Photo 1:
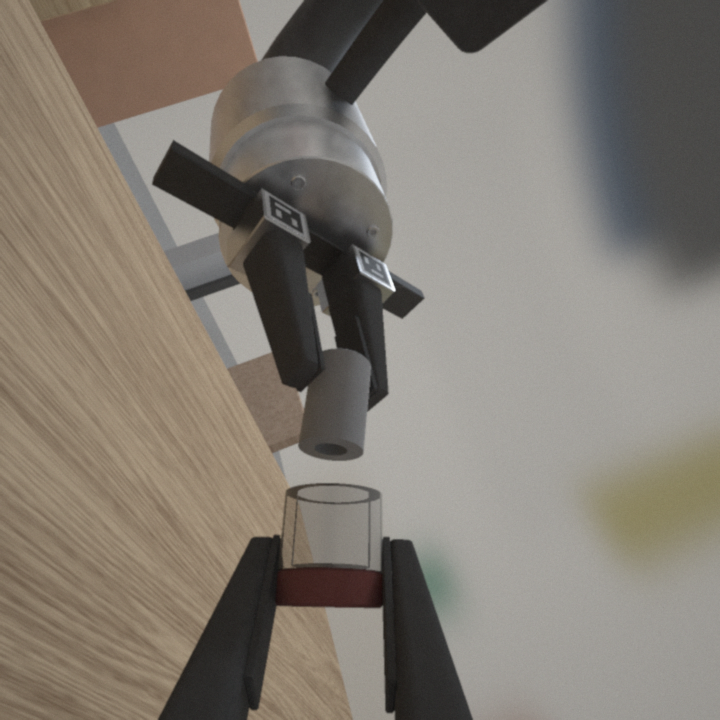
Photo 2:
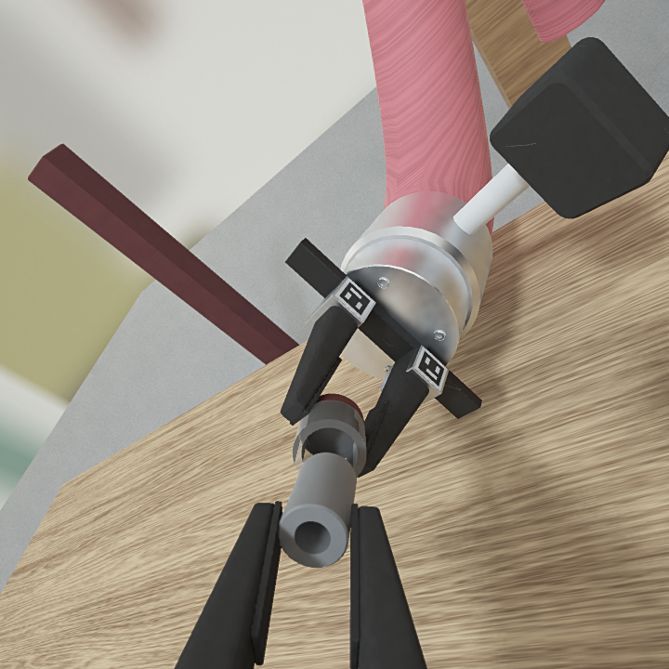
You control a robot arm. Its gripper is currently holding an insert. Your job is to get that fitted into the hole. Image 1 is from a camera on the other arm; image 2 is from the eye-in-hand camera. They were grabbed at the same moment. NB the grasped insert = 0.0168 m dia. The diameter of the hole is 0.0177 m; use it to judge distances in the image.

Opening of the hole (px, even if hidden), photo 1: (333, 494)
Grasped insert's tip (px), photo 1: (330, 449)
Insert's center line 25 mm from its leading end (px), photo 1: (341, 365)
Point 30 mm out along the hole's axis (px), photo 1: (338, 382)
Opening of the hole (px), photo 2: (329, 454)
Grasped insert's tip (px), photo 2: (327, 479)
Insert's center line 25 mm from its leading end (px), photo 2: (312, 535)
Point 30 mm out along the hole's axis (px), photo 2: (324, 511)
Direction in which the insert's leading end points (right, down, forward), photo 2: [0.12, -0.20, 0.97]
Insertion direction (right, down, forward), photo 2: [0.03, -0.21, 0.98]
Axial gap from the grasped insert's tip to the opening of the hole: 11.6 mm
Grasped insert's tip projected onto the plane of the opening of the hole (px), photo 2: (329, 459)
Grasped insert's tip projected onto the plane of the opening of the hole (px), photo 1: (328, 495)

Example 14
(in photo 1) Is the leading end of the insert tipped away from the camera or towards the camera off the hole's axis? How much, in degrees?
Towards, 3°

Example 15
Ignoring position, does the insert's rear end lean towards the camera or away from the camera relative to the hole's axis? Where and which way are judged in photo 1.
Away

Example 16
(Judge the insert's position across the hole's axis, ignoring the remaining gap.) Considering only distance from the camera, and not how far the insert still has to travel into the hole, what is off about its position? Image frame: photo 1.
It is too far from the camera

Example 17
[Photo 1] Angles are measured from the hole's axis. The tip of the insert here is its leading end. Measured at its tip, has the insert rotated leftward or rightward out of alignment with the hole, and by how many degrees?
Leftward, 4°

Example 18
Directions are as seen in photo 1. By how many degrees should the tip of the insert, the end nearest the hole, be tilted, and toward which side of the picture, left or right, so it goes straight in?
4° to the right

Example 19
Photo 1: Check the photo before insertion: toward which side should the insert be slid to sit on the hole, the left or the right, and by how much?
The right, 1.3 mm
